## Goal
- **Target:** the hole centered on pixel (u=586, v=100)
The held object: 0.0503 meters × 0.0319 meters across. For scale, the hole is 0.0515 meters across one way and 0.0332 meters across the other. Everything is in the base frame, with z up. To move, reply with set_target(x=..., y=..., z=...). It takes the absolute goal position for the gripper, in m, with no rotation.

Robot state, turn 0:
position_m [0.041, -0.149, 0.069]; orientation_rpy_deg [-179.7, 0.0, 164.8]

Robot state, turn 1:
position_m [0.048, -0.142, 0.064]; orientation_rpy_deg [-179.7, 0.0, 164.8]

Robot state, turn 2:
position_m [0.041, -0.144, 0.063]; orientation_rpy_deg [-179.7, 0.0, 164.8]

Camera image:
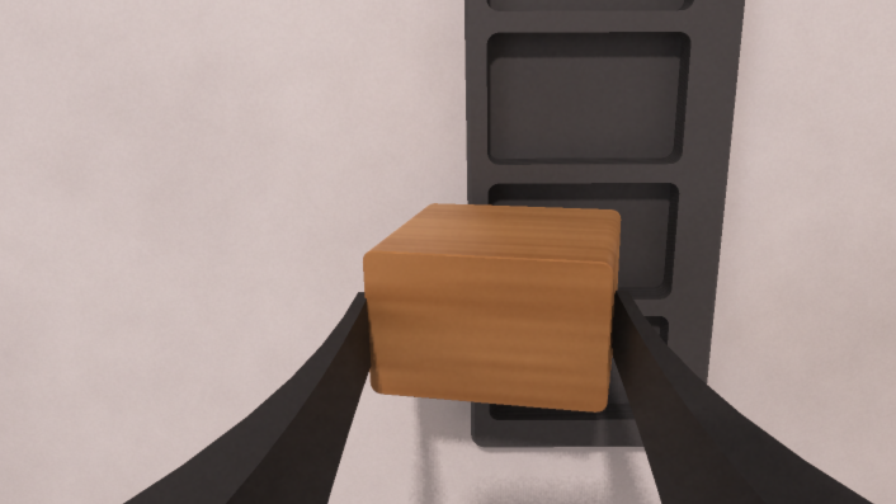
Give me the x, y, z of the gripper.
[0.041, -0.144, 0.063]
